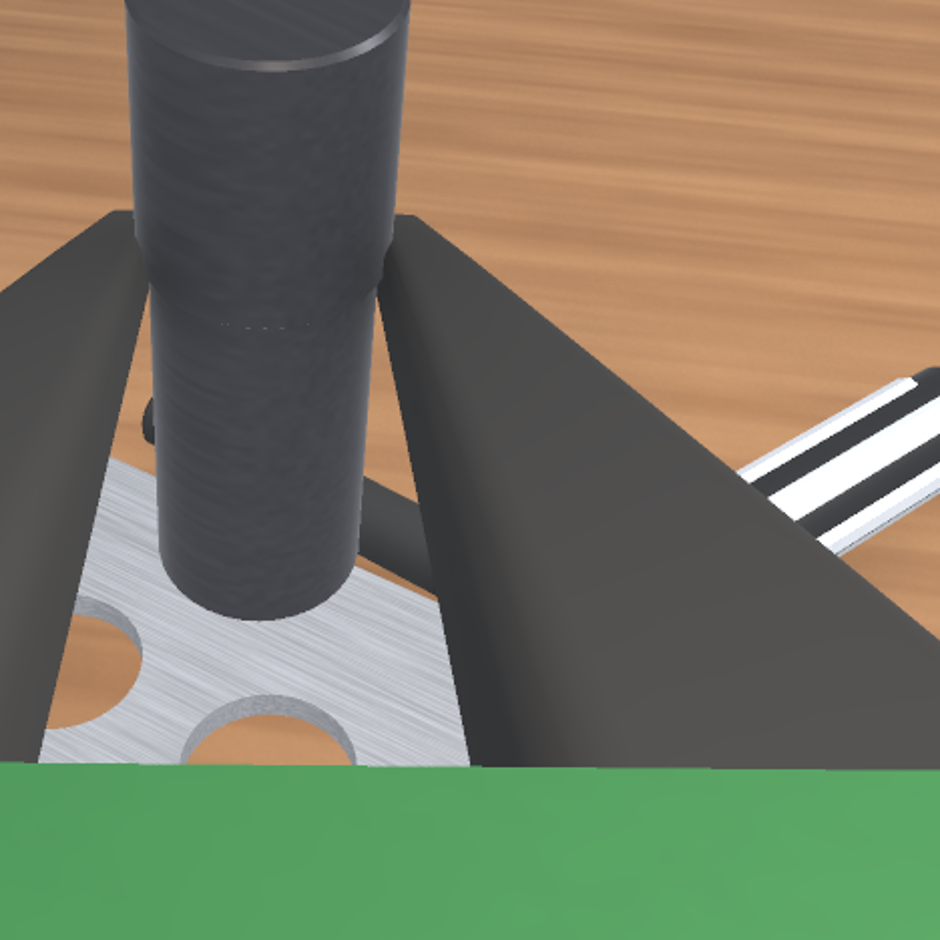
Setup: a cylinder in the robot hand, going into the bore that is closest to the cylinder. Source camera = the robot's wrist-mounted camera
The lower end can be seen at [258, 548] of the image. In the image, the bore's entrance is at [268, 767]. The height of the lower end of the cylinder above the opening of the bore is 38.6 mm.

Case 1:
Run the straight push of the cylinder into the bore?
Not yet. Tilt the cylinder's tail end 4° farther from the camera, pivoting on its lower end. Shift the cylinder 0.7 mm right and 3.2 mm farther from the camera. Then push it straight in.
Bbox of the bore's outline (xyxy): [179, 695, 356, 846]
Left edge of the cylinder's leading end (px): [173, 548]
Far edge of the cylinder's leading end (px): [258, 484]
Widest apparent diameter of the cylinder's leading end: 169 px
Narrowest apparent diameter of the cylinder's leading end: 133 px
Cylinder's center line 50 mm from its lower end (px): [265, 146]
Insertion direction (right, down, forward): [-0.01, 0.83, 0.56]
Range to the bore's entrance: 20.6 cm
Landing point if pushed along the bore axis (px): [261, 791]
